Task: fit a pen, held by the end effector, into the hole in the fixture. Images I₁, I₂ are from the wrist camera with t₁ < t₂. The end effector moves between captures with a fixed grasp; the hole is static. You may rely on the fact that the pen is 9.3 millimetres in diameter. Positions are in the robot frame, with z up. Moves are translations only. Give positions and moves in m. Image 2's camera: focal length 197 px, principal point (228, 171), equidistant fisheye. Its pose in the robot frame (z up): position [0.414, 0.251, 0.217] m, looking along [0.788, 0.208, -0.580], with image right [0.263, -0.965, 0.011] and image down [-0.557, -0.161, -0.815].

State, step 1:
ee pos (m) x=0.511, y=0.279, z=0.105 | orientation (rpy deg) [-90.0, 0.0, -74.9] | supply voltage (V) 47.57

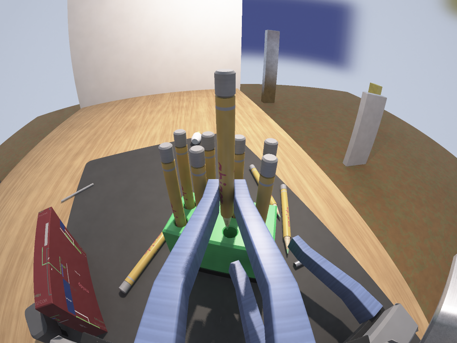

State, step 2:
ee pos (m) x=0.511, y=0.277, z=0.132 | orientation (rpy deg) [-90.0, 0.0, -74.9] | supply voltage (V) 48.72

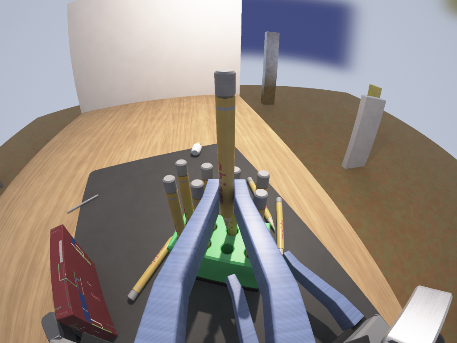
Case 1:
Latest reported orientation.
[-90.0, 0.0, -74.9]
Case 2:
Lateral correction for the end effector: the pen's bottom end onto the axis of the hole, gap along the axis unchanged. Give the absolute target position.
x=0.511, y=0.277, z=0.132
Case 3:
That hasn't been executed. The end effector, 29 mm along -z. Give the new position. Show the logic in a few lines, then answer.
Now at x=0.511, y=0.277, z=0.132
Move by x=0.000, y=0.000, z=-0.029
x: 0.511 + 0.000 = 0.511
y: 0.277 + 0.000 = 0.277
z: 0.132 - 0.029 = 0.103
Final answer: x=0.511, y=0.277, z=0.103
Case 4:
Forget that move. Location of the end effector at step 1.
x=0.511, y=0.279, z=0.105
